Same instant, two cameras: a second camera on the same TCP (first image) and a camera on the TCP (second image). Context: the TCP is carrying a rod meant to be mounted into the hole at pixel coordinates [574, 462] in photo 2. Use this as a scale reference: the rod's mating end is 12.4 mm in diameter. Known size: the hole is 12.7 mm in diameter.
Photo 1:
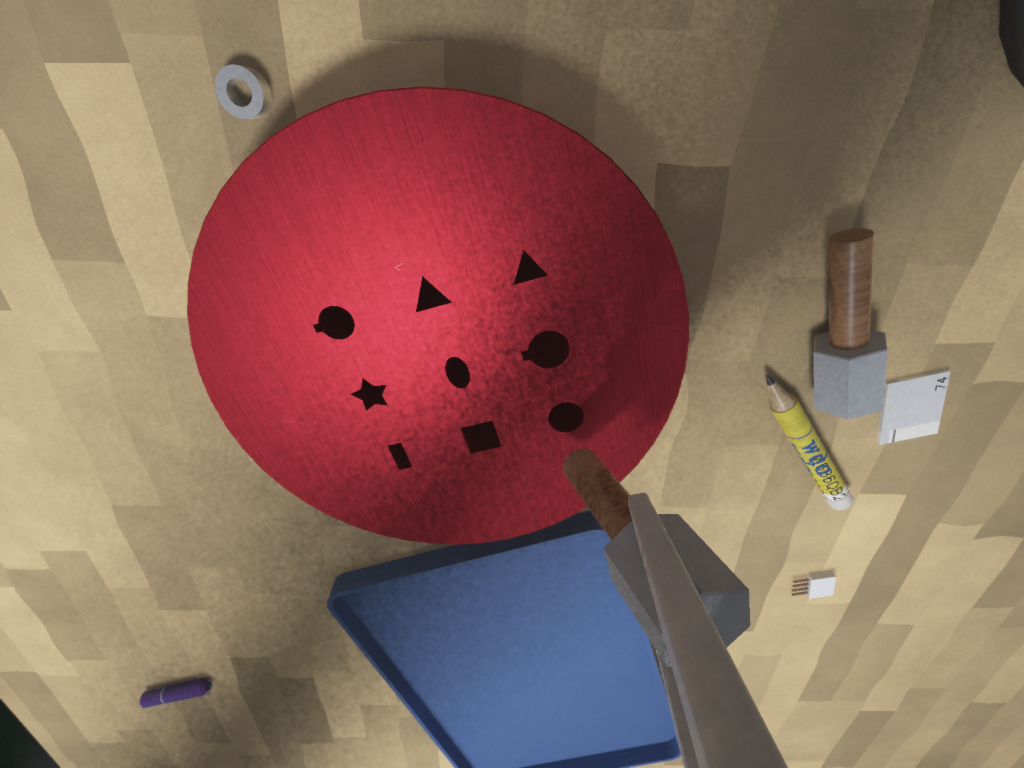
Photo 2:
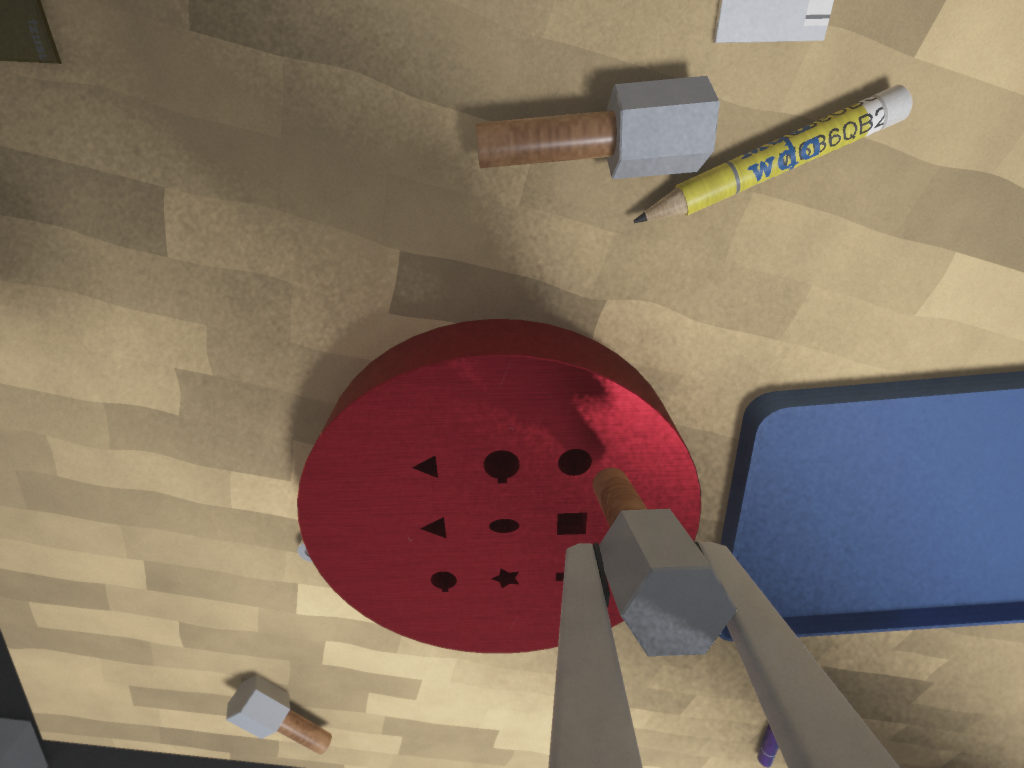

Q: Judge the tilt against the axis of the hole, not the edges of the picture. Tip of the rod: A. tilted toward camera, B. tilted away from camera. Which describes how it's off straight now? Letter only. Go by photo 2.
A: B
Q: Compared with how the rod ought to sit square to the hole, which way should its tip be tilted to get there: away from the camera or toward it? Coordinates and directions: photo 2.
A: Toward it
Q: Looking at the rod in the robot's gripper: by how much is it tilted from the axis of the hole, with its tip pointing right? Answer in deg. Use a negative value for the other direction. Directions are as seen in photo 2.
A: -5
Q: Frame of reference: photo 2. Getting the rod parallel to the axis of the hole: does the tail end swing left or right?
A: Left
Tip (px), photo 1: (579, 464)
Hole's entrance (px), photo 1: (566, 417)
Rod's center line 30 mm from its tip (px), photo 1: (623, 520)
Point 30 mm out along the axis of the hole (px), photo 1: (578, 471)
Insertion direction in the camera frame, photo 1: [-0.01, -0.50, 0.87]
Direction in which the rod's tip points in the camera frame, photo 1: [-0.29, -0.42, 0.86]
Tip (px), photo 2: (610, 484)
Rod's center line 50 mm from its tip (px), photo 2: (654, 566)
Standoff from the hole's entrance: 14 mm
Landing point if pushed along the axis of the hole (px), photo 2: (603, 459)
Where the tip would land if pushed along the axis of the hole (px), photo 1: (574, 440)
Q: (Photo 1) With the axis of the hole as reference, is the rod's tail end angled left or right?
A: Right
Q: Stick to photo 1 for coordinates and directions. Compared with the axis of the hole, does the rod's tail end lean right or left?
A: Right
